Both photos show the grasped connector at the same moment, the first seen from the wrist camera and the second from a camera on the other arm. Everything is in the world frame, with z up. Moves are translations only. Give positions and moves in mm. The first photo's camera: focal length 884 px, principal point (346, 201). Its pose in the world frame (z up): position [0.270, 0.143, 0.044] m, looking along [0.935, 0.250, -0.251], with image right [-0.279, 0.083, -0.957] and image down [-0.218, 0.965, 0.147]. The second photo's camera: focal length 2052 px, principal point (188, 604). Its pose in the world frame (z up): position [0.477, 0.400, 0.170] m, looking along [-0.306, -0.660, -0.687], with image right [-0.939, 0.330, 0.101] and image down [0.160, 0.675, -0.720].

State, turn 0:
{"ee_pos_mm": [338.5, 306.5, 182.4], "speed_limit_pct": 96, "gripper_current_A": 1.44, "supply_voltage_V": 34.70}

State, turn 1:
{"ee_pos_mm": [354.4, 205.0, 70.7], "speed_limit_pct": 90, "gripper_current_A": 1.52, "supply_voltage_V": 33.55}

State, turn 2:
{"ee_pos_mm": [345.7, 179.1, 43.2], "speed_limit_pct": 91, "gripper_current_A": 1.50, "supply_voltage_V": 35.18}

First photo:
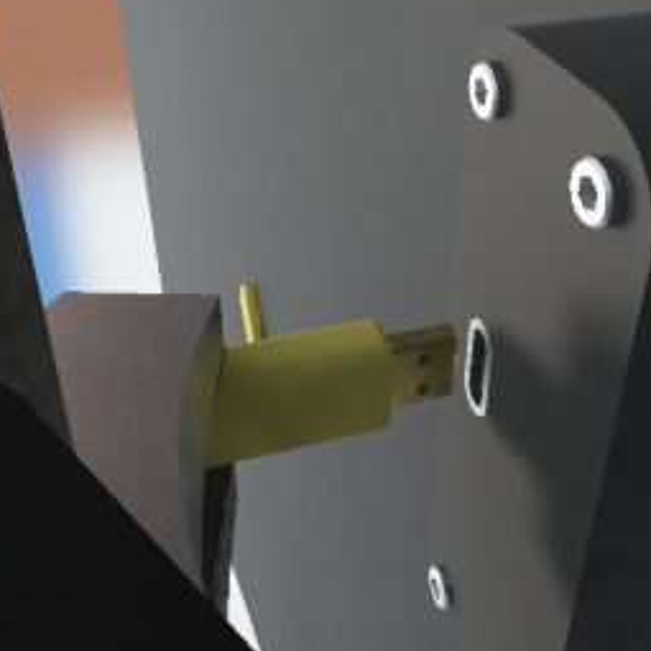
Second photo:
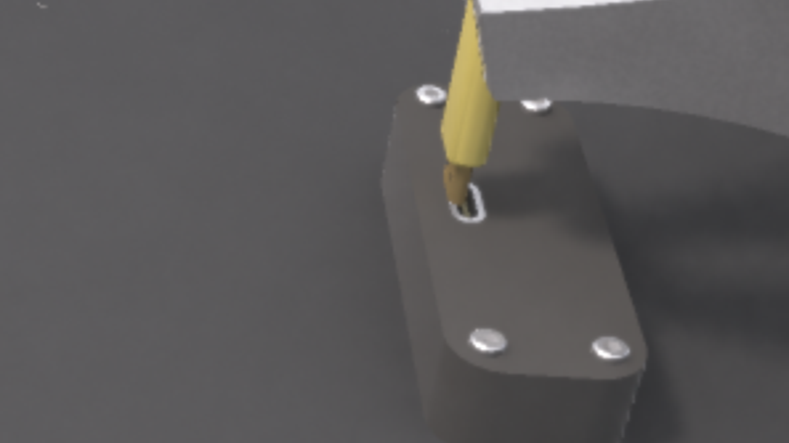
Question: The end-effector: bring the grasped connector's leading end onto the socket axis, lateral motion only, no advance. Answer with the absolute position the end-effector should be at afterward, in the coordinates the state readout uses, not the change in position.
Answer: [343.7, 179.5, 43.2]

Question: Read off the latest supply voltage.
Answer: 35.18 V
